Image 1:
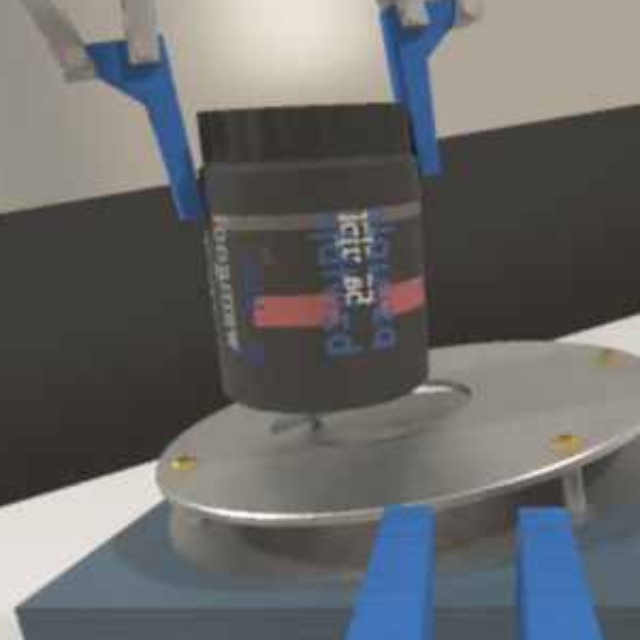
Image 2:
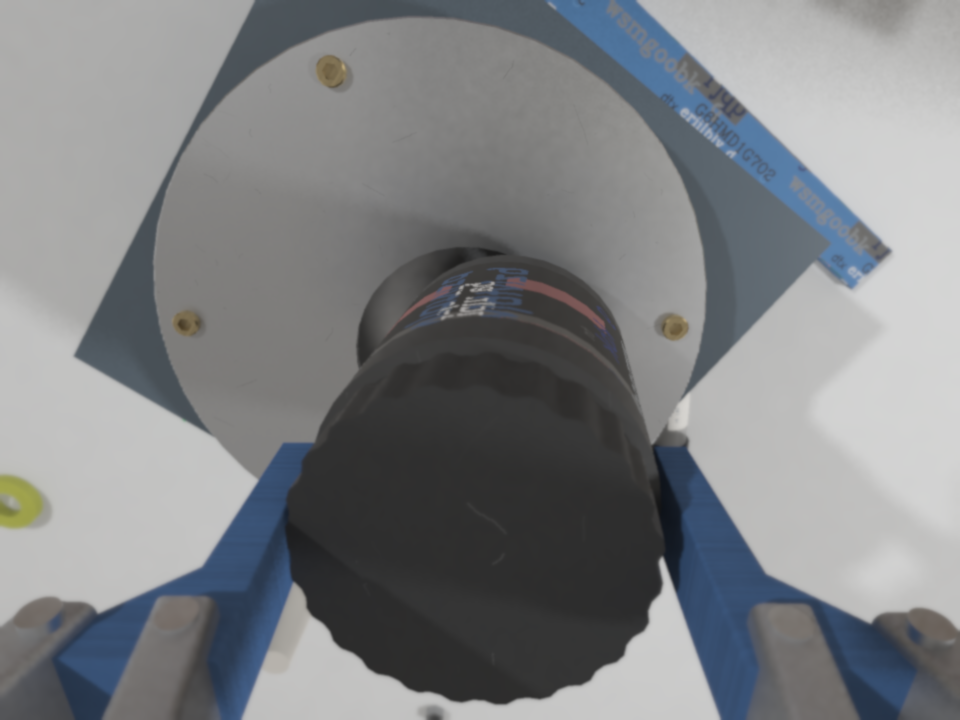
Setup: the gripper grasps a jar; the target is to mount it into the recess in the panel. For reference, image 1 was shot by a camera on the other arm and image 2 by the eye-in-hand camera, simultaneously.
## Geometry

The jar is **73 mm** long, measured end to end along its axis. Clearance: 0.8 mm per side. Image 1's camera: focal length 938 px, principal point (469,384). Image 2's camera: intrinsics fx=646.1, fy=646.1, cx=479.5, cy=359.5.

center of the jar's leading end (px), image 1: (328,385)
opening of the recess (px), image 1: (371,409)
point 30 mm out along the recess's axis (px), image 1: (351,306)
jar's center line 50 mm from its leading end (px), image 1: (312,201)
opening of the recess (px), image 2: (466,356)
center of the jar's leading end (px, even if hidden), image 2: (509,367)
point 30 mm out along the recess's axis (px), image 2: (462,410)
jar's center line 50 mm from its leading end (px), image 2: (486,473)
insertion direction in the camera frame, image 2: [0.01, -0.40, 0.92]
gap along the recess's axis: 10 mm
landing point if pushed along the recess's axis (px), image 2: (508,350)
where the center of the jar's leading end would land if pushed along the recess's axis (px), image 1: (336,420)

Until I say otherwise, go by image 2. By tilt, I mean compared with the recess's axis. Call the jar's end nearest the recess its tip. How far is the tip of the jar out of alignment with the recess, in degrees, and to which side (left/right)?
6 degrees, right

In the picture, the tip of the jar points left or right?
right

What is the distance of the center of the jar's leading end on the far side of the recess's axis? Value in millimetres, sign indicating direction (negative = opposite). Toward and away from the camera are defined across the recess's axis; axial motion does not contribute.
-2

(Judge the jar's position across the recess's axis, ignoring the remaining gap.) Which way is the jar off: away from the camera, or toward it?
toward

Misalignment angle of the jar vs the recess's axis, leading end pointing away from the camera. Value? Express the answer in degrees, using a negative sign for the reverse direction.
2

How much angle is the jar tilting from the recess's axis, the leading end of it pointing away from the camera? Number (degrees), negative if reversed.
2

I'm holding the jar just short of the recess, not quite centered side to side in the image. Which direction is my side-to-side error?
Rightward.

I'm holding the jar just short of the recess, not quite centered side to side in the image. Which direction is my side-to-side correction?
Leftward.

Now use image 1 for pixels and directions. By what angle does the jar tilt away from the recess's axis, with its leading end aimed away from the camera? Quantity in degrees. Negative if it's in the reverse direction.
1
